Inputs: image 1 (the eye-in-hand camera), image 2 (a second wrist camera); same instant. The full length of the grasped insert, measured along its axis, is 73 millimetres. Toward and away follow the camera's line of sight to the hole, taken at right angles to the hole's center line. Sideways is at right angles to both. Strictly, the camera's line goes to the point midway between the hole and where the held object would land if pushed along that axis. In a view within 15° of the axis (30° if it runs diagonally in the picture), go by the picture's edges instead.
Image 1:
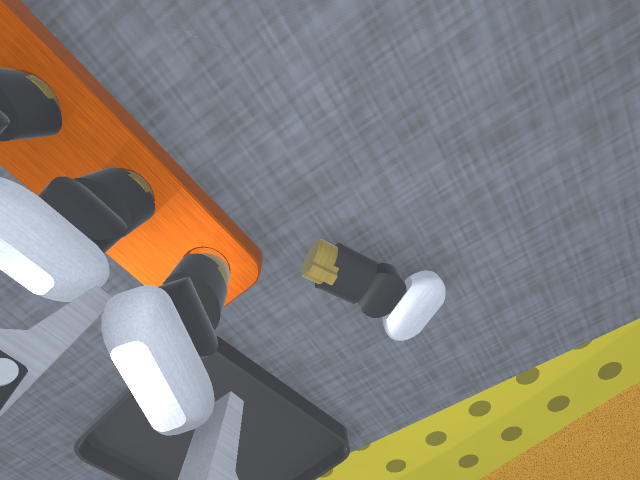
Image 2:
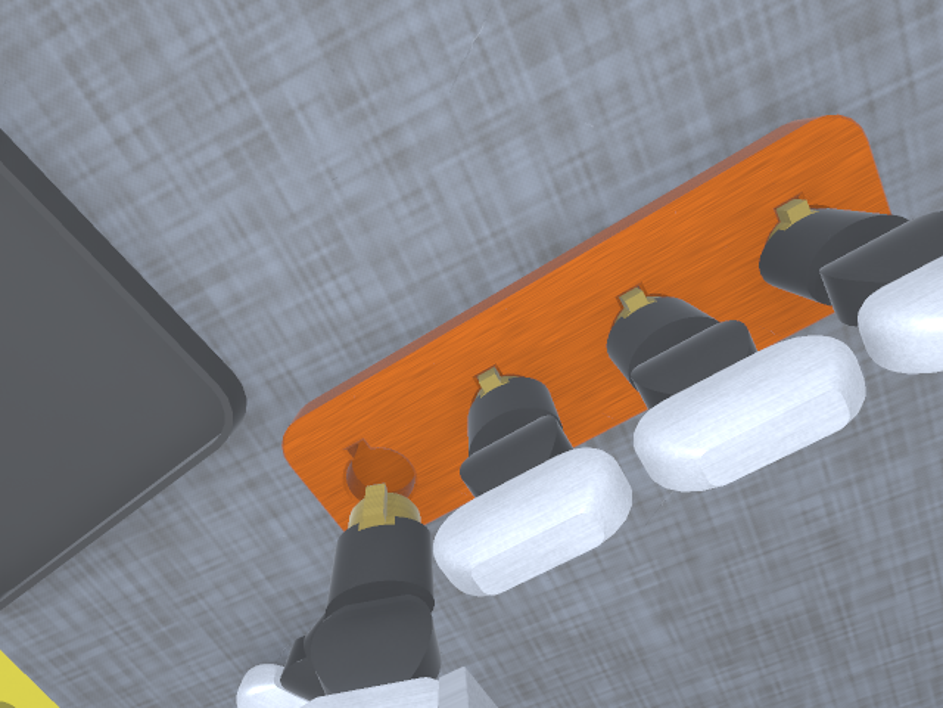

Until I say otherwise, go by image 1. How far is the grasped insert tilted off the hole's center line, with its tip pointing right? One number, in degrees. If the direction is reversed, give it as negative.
-2
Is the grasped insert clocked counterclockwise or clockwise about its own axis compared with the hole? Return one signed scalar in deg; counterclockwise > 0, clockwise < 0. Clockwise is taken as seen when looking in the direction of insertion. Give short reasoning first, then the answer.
Across its tip, its midline runs from (181, 282) to (231, 266)
Matched to the hole, that would run from (187, 290) to (225, 258)
So it's rolled about 23° clockwise
So: -23
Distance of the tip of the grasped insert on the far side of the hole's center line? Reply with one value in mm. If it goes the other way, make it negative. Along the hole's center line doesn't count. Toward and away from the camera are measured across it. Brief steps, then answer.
Image 1: tip at (206, 274), hole at (205, 268)
Image 2: tip at (385, 518), hole at (380, 480)
Let g be the gap along the axis, d the offset away from image 1's camera, and s the offset to the right in image 1
s ≈ 1.5 mm
In image 1 it looks 1.9 mm out along the axis: 0.52 g + 0.85 d - 0.01 s = 1.9
In image 2 it looks 10.2 mm out along the axis: 0.55 g - 0.36 d + 0.75 s = 10.2
Solving: g = 12.8 mm, d = -5.6 mm
So: -5.6
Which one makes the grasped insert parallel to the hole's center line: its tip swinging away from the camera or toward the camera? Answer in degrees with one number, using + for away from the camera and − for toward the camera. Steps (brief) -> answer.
If it were straight, the grasped insert would be seen about 32° from end-on
It's seen about 24° from end-on
Its tail end leans 32 - 24 = 8° toward the camera, so its tip points away from the camera
So: -8
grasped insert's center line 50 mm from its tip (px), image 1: (176, 335)
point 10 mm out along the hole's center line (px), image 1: (199, 278)
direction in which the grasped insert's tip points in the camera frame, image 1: [-0.15, -0.29, 0.94]
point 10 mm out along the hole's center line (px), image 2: (375, 499)
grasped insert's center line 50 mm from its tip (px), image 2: (376, 688)
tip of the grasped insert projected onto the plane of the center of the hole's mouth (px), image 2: (391, 493)
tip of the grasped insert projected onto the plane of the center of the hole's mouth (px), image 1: (213, 261)
